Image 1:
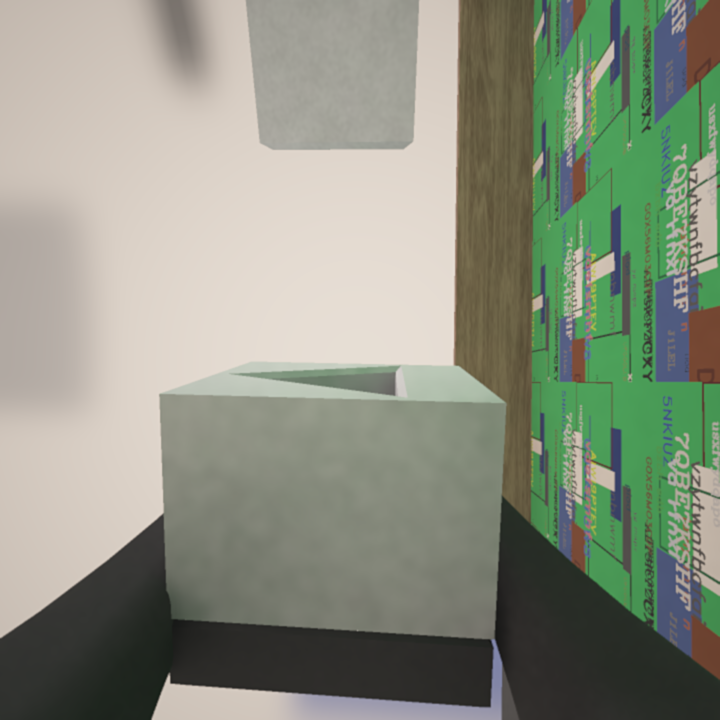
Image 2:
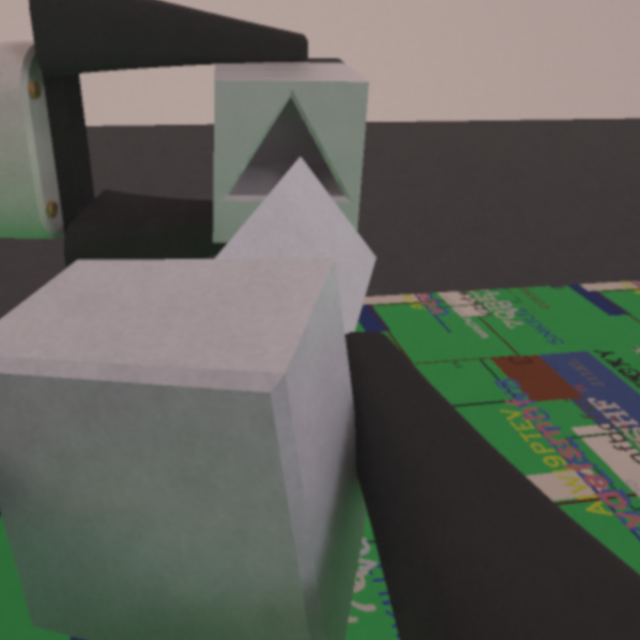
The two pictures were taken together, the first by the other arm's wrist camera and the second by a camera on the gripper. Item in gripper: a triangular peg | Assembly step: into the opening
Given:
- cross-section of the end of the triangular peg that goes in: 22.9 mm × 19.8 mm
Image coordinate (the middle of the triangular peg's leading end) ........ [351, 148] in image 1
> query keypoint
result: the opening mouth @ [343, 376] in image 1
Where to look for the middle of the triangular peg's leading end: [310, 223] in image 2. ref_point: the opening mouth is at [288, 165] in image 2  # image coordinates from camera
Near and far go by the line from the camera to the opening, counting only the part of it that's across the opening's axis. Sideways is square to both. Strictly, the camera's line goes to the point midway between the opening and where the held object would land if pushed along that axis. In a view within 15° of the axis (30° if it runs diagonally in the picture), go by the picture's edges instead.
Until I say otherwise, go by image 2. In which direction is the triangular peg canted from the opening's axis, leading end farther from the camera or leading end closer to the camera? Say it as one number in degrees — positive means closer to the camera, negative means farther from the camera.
-7
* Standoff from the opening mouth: 34 mm
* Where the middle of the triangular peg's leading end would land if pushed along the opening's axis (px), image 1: [349, 376]
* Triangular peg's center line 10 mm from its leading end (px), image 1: [350, 67]
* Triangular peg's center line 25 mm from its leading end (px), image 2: [275, 282]
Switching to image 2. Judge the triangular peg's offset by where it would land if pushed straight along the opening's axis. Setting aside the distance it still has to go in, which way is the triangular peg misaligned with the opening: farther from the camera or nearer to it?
Farther
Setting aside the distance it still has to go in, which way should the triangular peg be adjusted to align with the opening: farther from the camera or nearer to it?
Nearer
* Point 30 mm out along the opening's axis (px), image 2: [305, 212]
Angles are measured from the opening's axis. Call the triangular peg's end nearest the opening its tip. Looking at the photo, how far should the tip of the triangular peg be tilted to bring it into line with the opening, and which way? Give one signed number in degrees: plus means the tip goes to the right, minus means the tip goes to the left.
-19°
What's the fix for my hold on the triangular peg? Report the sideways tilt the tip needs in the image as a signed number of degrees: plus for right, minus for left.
-19°
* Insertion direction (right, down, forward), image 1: [-0.01, 0.99, 0.11]
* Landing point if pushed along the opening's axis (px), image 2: [290, 168]
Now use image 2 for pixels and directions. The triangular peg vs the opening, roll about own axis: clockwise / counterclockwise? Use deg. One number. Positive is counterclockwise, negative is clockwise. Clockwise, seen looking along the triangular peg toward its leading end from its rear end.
10
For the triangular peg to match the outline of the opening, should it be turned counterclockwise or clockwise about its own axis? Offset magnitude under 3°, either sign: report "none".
Clockwise
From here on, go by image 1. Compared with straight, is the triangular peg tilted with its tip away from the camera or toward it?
It's tilted with its tip away from the camera.
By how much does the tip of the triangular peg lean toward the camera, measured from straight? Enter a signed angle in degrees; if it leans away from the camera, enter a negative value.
-20°
